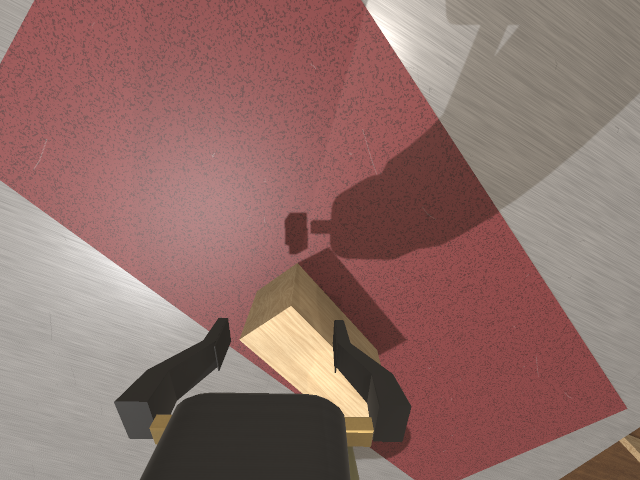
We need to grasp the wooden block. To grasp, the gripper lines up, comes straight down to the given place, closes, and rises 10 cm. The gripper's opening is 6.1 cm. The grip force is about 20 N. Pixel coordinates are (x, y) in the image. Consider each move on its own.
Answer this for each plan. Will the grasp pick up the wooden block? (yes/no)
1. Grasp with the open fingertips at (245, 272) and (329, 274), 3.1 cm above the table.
no
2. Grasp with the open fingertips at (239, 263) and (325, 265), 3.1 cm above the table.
no
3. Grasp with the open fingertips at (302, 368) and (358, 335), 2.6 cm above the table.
yes
